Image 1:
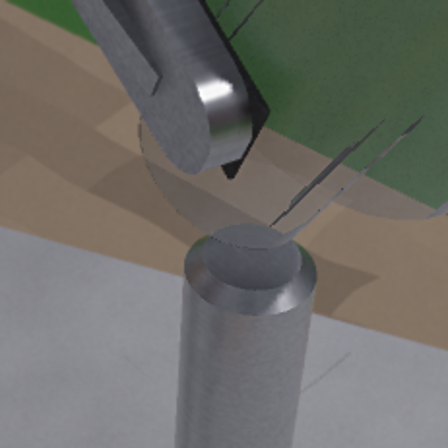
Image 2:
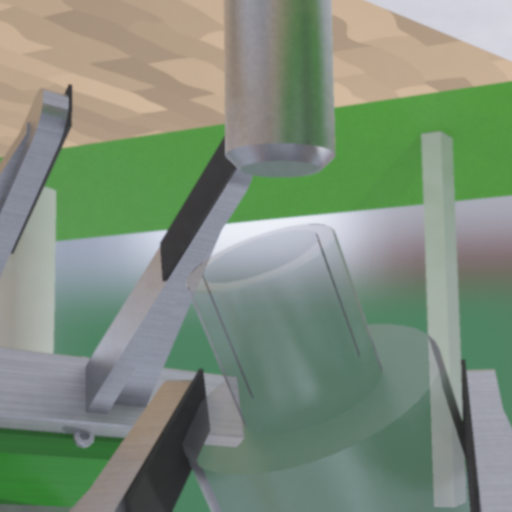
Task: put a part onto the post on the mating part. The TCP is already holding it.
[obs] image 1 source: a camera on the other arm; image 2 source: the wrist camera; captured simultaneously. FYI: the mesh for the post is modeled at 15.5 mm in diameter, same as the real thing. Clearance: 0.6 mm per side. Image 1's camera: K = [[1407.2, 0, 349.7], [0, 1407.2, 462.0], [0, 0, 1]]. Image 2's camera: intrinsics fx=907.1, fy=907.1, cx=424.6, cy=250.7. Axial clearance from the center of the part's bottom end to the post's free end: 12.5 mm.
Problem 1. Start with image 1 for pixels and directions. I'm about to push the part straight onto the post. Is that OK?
No. Tilt the part's rear end 27° left and 13° farther from the camera, pivoting on its leading end. Move the part 3.7 mm right and 0.5 mm closer to the camera. Then push it straight on.
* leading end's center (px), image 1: (227, 162)
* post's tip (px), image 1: (252, 256)
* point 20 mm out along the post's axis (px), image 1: (266, 110)
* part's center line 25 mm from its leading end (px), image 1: (358, 23)
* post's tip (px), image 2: (281, 169)
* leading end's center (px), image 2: (260, 255)
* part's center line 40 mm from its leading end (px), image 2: (349, 490)
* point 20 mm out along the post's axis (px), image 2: (283, 310)
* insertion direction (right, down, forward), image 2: [-0.03, -0.99, 0.11]
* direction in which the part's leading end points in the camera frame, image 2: [-0.28, -0.90, -0.34]
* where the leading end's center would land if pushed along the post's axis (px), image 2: (259, 166)
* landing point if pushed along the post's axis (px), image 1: (220, 250)

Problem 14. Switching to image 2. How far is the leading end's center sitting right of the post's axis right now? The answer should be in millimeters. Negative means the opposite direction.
-3.0

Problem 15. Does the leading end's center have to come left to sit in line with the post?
no
